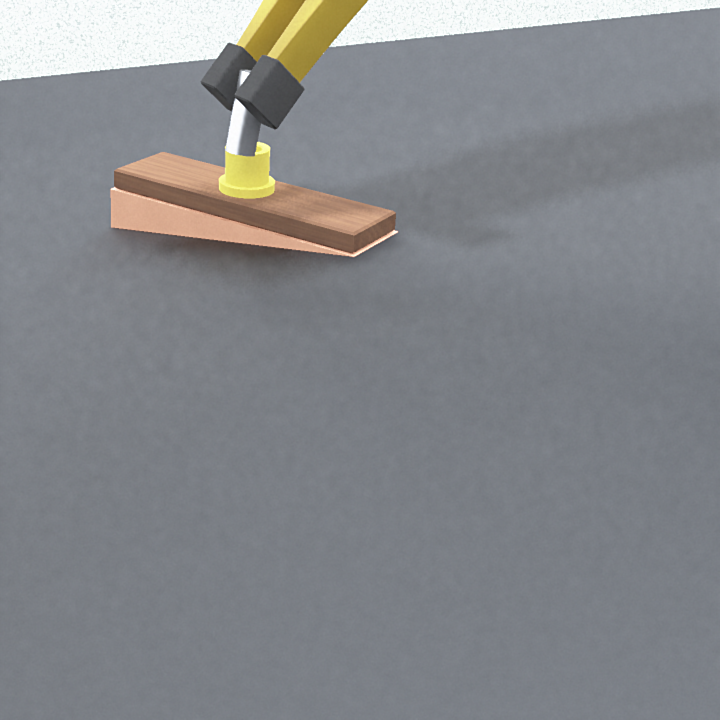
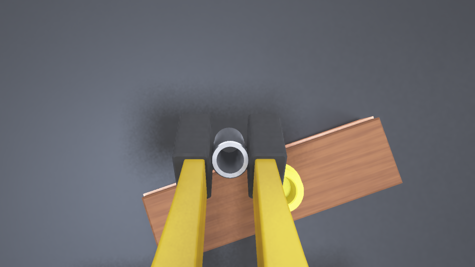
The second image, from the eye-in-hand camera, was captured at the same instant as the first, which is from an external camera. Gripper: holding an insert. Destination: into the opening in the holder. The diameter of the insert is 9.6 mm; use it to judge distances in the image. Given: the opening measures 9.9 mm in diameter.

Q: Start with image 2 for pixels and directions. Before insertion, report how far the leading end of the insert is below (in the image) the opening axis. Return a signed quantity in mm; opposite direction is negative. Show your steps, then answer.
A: Tip at [229, 142], opening at [282, 191]
Gap along the axis ≈ 5.9 mm
Pushed straight in, it lands at [229, 142]
Its miss has a component of 48.6 px up in the image
Scale that way ≈ 2.91 px/mm
Offset = 48.6 / 2.91 = 16.7 mm
Answer: -16.7

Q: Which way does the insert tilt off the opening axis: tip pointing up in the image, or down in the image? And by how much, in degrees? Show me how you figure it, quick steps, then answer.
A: Tip at [229, 142]
20 mm back along its center line: [229, 155]
If it were straight, that would be at [228, 139]
The difference has a component of 15.2 px down in the image
At about 3.75 px/mm, that's 15.2 / 3.75 = 4.1 mm
Its back end leans asin(4.1 / 20) = 12° that way, so its tip points up in the image
Answer: up, 12°

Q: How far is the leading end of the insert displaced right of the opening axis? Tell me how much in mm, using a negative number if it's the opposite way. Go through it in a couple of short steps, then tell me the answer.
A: Tip at [229, 142], opening at [282, 191]
Gap along the axis ≈ 5.9 mm
Pushed straight in, it lands at [229, 142]
Its miss has a component of 52.9 px left
Scale that way ≈ 2.9 px/mm
Offset = 52.9 / 2.9 = 18.2 mm
Answer: -18.2
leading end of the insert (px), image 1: [240, 152]
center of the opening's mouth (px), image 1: [247, 147]
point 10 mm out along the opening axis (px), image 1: [248, 119]
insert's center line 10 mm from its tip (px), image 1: [245, 122]
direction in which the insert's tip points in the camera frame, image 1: [-0.20, 0.93, 0.30]
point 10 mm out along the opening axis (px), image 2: [287, 195]
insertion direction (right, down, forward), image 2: [-0.02, 0.06, 1.00]
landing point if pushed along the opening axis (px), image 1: [239, 170]
